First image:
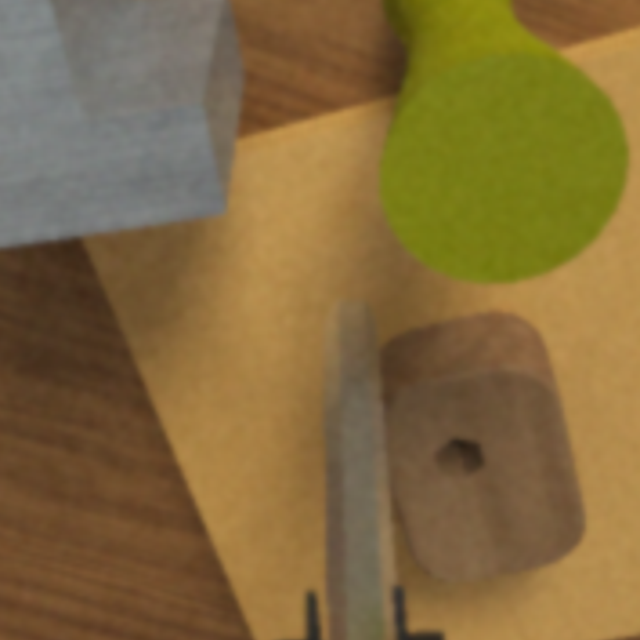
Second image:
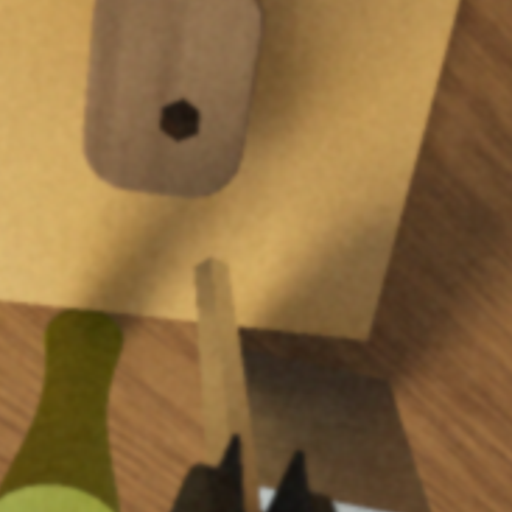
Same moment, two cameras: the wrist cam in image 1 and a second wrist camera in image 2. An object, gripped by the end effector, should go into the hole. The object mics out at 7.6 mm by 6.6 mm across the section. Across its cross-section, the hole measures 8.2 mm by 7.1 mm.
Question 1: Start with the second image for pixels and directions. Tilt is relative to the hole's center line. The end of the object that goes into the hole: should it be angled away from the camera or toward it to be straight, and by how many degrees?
Toward the camera, 2°
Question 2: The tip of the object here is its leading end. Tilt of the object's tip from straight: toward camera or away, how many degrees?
Away, 2°
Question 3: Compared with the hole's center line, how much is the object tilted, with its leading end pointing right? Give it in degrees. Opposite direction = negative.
-1
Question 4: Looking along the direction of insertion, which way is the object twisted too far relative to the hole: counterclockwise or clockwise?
counterclockwise
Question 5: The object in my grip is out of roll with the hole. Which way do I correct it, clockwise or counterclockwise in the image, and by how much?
Clockwise, by 12°.
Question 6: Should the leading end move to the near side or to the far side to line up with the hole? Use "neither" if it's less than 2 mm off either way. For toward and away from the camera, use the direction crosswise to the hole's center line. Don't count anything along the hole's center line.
near side
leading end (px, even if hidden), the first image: (349, 317)
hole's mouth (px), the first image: (459, 458)
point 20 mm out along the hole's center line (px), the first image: (473, 544)
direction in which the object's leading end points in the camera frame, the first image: [0.03, -0.59, 0.81]
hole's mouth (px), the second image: (180, 120)
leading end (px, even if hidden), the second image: (211, 273)
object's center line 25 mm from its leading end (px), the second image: (218, 341)
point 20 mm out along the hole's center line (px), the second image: (180, 165)
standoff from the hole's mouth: 0.0005 m
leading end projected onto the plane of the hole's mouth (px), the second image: (211, 271)
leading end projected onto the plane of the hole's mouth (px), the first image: (349, 315)
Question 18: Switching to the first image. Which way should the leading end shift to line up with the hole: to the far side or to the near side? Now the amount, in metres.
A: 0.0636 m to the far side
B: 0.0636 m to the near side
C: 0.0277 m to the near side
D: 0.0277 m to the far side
D
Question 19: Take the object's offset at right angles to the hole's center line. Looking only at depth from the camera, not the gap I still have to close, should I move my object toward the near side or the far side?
Toward the far side.
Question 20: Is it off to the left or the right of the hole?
left
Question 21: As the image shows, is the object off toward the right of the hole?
No
